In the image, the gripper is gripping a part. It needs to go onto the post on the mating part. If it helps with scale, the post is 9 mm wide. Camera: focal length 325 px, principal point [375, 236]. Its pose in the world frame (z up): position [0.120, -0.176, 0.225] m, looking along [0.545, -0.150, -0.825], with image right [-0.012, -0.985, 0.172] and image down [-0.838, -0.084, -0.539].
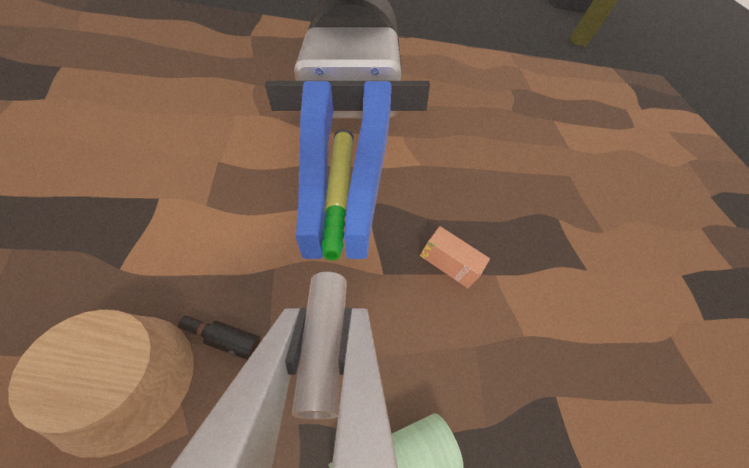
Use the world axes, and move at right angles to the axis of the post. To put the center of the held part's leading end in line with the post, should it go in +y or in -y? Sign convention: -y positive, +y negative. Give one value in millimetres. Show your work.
Move right ≈ 0.0 mm, along [-0.03, -1.00, 0.01]
Move away from the camera ≈ 0.0 mm, along [-0.09, -0.01, -1.00]
y: 0.0 × -1.0 + 0.0 × -0.01 = 0.0 mm
=> 0.0
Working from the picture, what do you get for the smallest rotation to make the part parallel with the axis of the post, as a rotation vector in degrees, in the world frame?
[0, 0, 0]
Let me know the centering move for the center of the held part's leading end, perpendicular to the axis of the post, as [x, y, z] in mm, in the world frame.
[0.0, 0.0, 0.0]
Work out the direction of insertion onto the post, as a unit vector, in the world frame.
[1.00, -0.03, -0.09]
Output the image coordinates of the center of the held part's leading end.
[328, 280]
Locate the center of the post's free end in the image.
[331, 255]
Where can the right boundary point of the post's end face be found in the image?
[340, 256]
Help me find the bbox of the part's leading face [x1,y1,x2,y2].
[311, 271, 346, 289]
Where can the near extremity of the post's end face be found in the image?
[332, 250]
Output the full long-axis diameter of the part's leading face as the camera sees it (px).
35 px
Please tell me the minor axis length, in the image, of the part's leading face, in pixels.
18 px
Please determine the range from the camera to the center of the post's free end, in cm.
13.0 cm
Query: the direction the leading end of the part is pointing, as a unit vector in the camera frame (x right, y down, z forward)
[0.00, -0.78, 0.62]
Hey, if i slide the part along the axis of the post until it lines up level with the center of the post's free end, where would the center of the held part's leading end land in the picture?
[331, 255]
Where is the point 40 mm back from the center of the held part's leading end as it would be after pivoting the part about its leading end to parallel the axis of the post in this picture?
[316, 397]
